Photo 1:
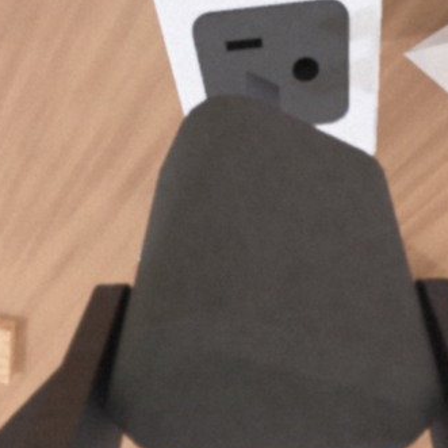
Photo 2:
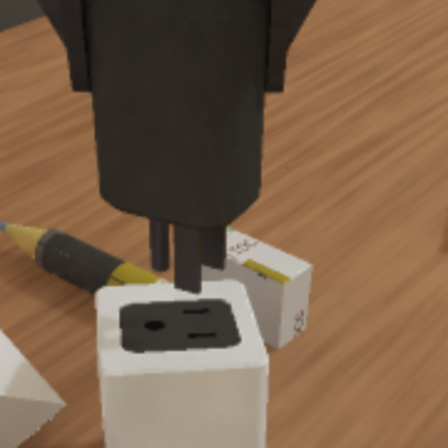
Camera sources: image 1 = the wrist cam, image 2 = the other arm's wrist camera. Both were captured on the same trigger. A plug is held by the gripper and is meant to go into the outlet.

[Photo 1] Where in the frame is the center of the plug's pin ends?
(270, 122)

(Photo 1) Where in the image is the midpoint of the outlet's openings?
(275, 72)

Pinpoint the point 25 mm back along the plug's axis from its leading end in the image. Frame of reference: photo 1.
(272, 207)

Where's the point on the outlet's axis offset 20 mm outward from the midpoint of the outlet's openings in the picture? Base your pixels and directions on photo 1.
(277, 136)

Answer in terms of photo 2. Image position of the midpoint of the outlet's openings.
(178, 324)

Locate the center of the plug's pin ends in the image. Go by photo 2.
(181, 274)

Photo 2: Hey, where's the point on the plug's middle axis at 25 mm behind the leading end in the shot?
(179, 173)

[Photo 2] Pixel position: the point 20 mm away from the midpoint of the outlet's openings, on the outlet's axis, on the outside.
(176, 247)

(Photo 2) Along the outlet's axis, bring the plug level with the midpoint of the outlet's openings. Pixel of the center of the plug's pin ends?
(182, 318)

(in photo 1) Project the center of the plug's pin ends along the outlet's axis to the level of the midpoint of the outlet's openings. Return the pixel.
(269, 86)

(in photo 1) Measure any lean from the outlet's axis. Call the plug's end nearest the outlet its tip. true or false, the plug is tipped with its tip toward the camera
false

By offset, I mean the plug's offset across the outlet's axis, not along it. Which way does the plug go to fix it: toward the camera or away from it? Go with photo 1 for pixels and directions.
Toward the camera, 2.8 mm.

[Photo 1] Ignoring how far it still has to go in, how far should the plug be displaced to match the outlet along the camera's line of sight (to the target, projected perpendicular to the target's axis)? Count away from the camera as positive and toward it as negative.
-2.8 mm

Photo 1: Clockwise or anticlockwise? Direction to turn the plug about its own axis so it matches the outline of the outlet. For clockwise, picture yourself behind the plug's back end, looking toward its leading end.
anticlockwise

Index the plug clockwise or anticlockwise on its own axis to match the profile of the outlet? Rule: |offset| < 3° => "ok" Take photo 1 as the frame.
anticlockwise

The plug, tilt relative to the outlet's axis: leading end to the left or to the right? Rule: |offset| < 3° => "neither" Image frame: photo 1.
neither

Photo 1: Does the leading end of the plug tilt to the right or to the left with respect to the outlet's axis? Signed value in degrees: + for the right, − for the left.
0

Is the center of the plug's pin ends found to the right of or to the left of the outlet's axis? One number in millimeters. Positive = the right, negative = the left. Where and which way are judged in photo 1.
-1.2

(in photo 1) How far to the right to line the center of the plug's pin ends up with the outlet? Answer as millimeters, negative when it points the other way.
1.2
